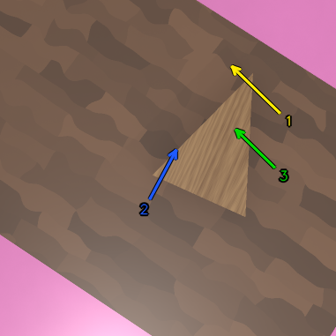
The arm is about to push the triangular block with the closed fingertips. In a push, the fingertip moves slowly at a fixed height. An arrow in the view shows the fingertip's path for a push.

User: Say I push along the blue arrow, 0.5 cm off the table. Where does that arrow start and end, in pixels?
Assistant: From (150, 198) to (175, 150)

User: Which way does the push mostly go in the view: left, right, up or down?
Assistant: up

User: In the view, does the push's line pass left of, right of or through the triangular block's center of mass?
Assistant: Left of it

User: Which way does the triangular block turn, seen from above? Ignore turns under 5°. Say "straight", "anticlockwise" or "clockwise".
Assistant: clockwise
